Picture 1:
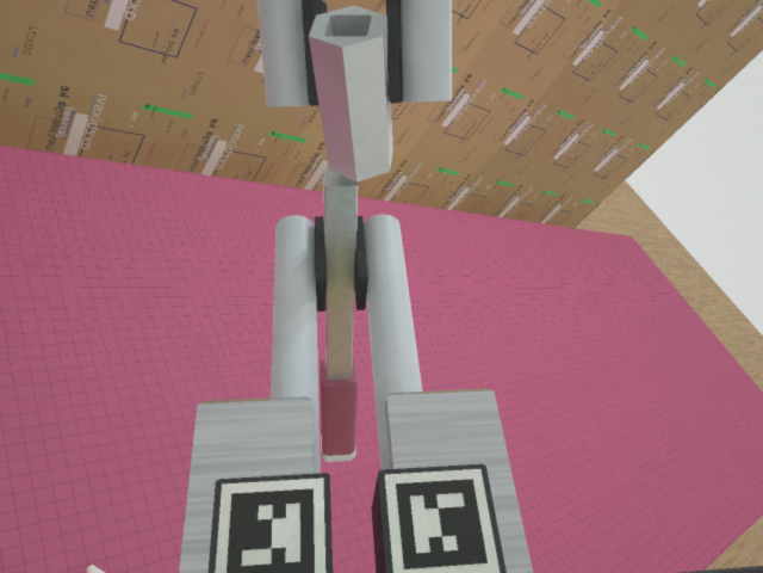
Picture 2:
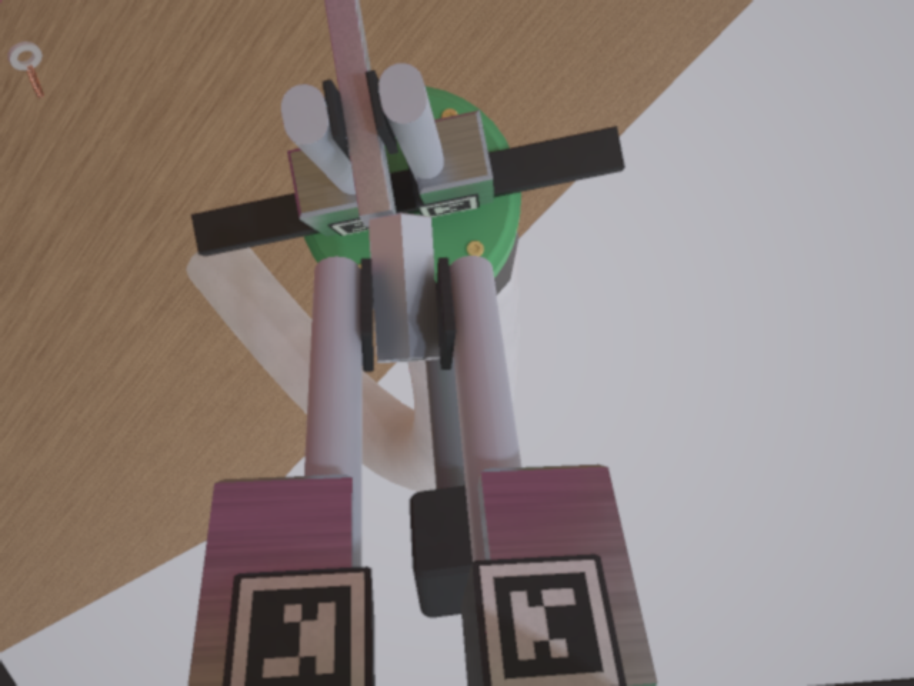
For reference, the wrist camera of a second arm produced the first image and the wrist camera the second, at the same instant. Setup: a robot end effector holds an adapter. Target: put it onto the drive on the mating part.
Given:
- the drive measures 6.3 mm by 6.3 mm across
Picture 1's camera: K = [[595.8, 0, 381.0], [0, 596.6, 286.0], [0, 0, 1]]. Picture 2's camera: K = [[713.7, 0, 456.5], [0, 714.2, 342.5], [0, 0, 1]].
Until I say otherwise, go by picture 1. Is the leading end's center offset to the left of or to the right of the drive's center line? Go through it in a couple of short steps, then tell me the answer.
Leading end at (361, 160), drive at (340, 176)
Gap along the axis ≈ 2.2 mm
Pushed straight on, it lands at (361, 170)
Its miss has a component of 20.4 px to the right
Scale that way ≈ 5.24 px/mm
Offset = 20.4 / 5.24 = 3.9 mm
Final answer: Right
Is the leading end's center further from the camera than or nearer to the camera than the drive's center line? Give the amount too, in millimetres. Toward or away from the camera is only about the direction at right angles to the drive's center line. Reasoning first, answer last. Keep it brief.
Picture 1: leading end at (361, 160), drive at (340, 176)
Picture 2: leading end at (399, 221), drive at (378, 218)
Let g be the gap along the axis, d the offset away from picture 1's camera, and s the offset to the right in picture 1
s ≈ 3.9 mm
In picture 1 it looks 3.1 mm out along the axis: 0.84 g + 0.55 d - 0.01 s = 3.1
In picture 2 it looks 1.2 mm out along the axis: 0.93 g - 0.36 d - 0.02 s = 1.2
Solving: g = 2.3 mm, d = 2.3 mm
Final answer: Further, 2.3 mm
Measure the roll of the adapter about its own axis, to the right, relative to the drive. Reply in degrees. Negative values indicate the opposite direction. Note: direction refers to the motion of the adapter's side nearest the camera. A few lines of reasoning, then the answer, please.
Across its leading end, its midline runs from (331, 159) to (391, 161)
Matched to the drive, that would run from (331, 163) to (391, 157)
So it's rolled about 11° to the left
Final answer: -11
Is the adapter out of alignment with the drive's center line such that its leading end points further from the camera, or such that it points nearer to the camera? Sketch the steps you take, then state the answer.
Leading end at (361, 160)
20 mm back along its center line: (352, 62)
If it were straight, that would be at (365, 56)
The difference has a component of 5.7 px nearer to the camera
At about 2.5 px/mm, that's 5.7 / 2.5 = 2.3 mm
Its back end leans asin(2.3 / 20) = 7° that way, so its leading end points further from the camera
Final answer: Further
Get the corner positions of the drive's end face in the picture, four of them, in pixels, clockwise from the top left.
(323, 167), (356, 167), (358, 185), (324, 186)
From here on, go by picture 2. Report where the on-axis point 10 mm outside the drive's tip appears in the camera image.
(386, 267)
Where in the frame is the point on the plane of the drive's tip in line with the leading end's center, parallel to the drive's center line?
(397, 210)
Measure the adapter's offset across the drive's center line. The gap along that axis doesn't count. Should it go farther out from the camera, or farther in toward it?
Farther out from the camera, 2.4 mm.
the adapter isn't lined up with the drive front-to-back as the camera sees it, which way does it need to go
back, away from the camera
